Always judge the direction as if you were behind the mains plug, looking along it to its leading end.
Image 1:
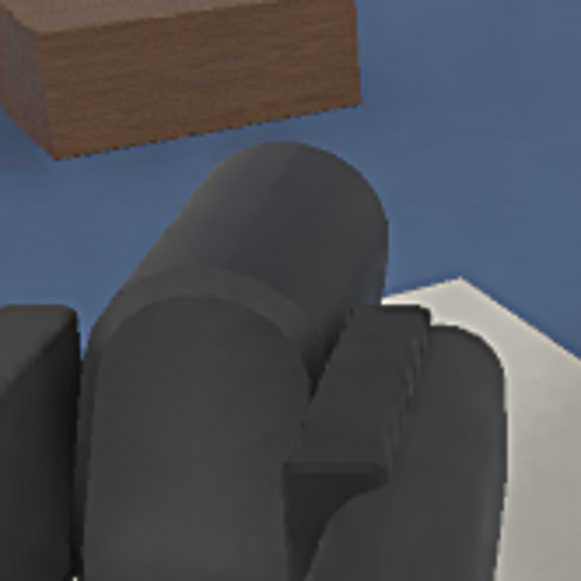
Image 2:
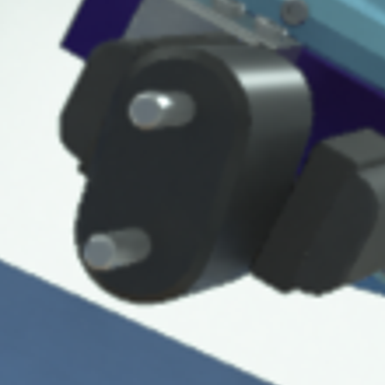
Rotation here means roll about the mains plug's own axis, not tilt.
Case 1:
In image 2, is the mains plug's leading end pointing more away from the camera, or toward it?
Toward

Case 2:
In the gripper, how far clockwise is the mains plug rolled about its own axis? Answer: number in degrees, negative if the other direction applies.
10.2

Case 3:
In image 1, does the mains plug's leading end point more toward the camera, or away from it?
Away
